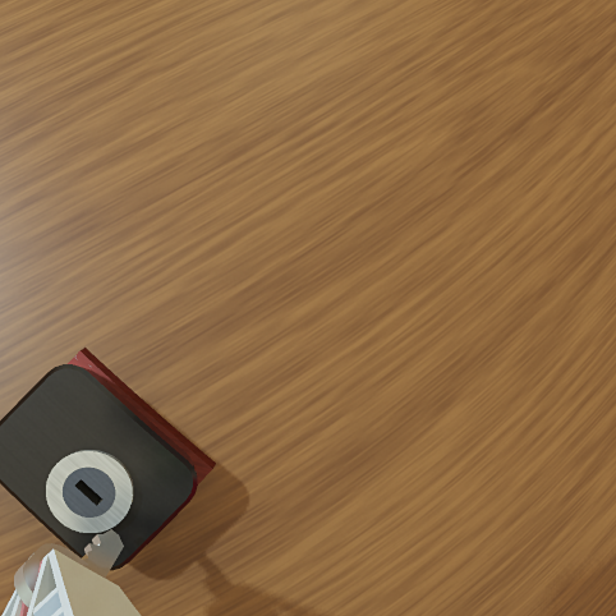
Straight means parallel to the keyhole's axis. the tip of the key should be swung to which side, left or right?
left

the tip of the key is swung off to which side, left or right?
right

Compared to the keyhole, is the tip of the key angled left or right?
Right.

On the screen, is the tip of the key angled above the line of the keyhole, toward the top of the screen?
Yes

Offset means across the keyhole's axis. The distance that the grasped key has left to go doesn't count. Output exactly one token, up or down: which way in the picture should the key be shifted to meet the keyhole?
up

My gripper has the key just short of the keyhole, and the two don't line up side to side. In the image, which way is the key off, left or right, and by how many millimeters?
Right, 6.4 mm

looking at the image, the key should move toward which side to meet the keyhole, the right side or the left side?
the left side
